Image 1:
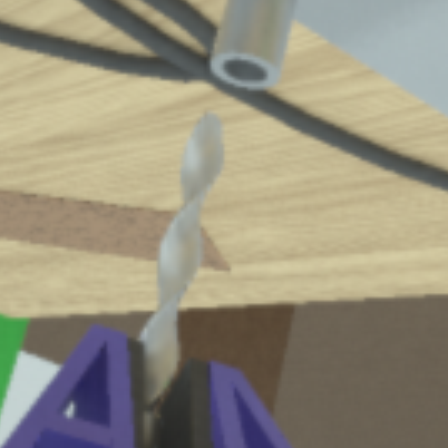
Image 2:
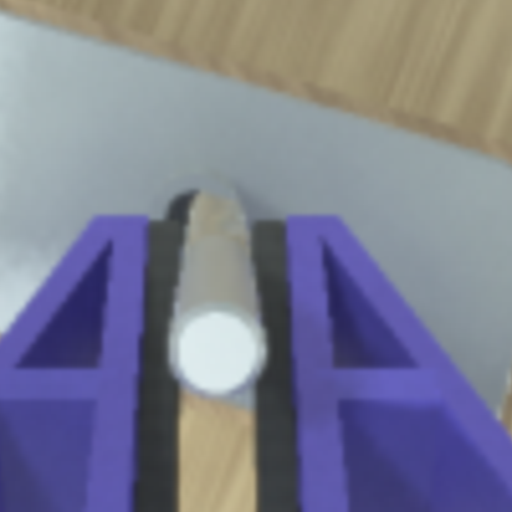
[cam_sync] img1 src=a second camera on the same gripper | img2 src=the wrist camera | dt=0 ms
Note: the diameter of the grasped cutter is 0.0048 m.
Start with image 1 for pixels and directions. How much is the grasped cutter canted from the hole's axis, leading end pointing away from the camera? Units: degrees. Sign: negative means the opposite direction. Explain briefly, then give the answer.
Leading end at (212, 121)
30 mm back along its center line: (153, 369)
If it were straight, that would be at (150, 370)
The difference has a component of 1.7 px towards the camera
At about 1.78 px/mm, that's 1.7 / 1.78 = 1.0 mm
Its back end leans asin(1.0 / 30) = 2° that way, so its leading end points away from the camera
Answer: +2
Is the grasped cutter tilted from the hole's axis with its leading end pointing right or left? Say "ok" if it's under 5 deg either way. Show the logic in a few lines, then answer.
Leading end at (212, 121)
30 mm back along its center line: (153, 369)
If it were straight, that would be at (150, 370)
The difference has a component of 2.8 px right
At about 9.41 px/mm, that's 2.8 / 9.41 = 0.3 mm
Its back end leans asin(0.3 / 30) = 1° that way, so its leading end points left
Answer: ok
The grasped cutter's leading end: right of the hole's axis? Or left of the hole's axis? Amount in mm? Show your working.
Leading end at (212, 121), hole at (244, 71)
Gap along the axis ≈ 7.2 mm
Pushed straight in, it lands at (225, 68)
Its miss has a component of 19.1 px left
Scale that way ≈ 8.42 px/mm
Offset = 19.1 / 8.42 = 2.3 mm
Answer: 2.3 mm left
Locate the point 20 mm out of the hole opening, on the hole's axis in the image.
(207, 226)
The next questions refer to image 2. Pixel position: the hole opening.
(194, 220)
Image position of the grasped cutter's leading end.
(216, 214)
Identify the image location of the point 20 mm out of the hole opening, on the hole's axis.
(191, 240)
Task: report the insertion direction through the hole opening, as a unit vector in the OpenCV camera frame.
[0.00, 0.09, 1.00]
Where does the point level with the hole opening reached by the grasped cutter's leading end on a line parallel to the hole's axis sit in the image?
(216, 208)
